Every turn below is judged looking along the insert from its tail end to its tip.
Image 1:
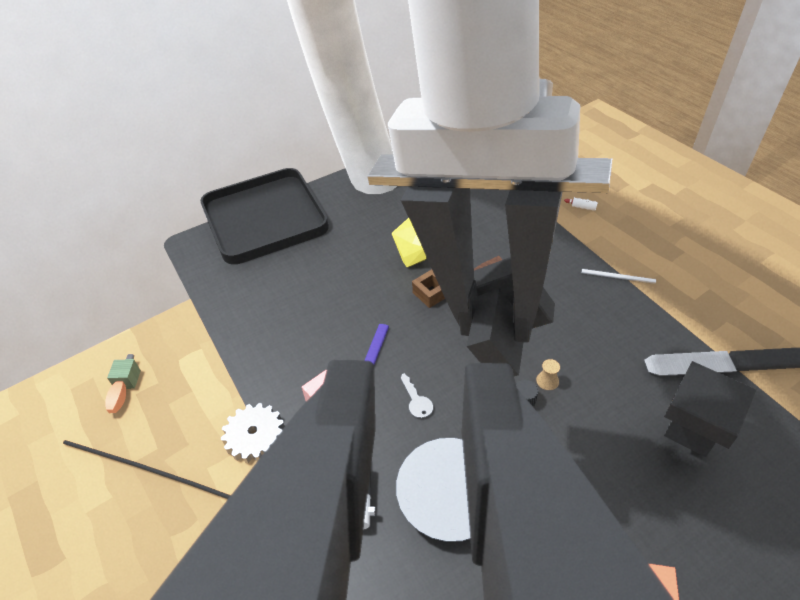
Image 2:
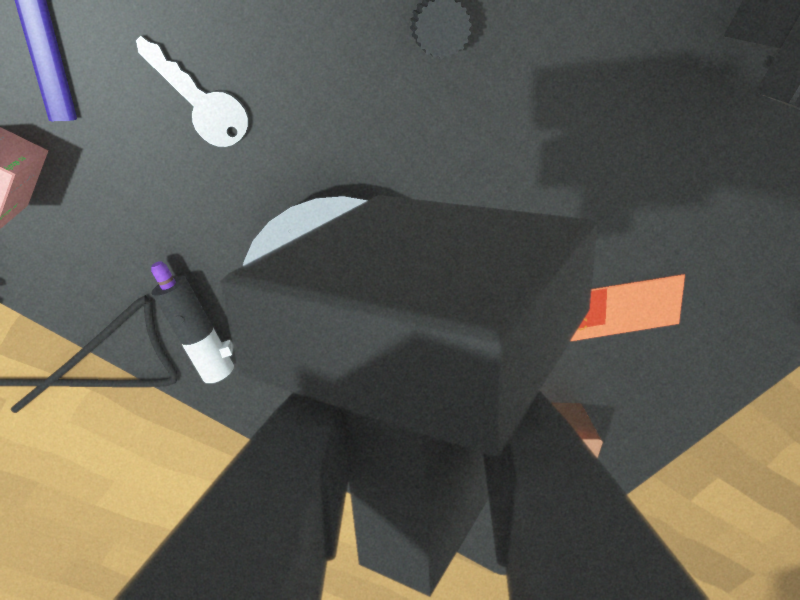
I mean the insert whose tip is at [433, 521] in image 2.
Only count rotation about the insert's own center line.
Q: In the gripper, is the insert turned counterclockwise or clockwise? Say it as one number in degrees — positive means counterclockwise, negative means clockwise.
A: -28
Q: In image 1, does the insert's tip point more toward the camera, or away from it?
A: Toward
